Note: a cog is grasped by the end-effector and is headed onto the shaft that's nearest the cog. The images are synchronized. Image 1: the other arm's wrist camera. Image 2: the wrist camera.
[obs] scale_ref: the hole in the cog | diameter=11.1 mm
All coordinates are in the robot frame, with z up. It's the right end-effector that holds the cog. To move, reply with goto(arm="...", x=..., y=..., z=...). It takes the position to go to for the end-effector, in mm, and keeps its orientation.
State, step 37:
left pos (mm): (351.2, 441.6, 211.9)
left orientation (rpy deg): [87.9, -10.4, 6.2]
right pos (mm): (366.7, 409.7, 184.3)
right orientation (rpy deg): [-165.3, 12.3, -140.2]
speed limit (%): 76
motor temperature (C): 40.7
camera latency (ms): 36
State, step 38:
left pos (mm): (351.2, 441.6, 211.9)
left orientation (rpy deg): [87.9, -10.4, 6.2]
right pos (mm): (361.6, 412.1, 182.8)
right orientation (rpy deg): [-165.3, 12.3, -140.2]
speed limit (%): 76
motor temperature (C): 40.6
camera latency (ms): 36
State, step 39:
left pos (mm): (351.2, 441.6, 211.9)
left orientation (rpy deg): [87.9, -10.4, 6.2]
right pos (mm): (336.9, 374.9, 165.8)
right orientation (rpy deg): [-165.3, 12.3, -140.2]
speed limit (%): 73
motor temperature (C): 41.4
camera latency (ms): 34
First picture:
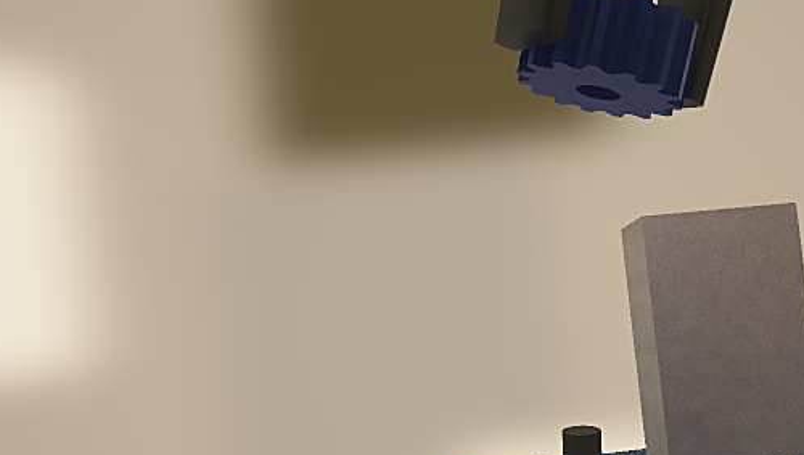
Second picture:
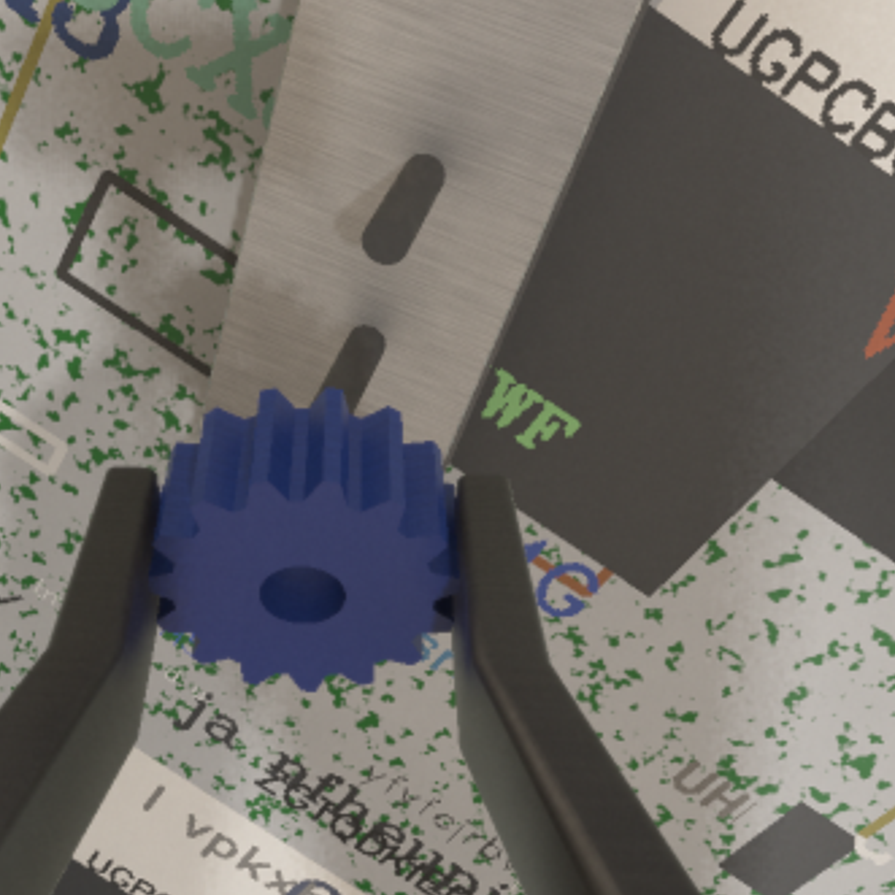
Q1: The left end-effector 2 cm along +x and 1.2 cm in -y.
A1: goto(arm="left", x=371.2, y=429.6, z=211.9)
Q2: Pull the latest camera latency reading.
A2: 34 ms
